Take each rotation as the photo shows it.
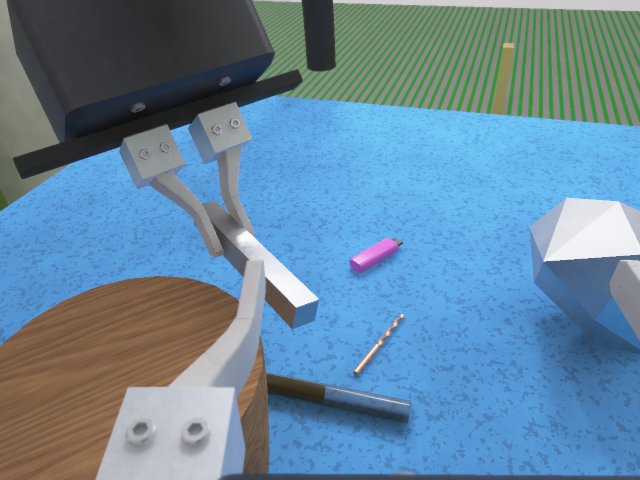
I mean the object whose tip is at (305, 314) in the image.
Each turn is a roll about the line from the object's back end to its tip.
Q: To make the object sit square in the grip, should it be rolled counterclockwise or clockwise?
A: counterclockwise
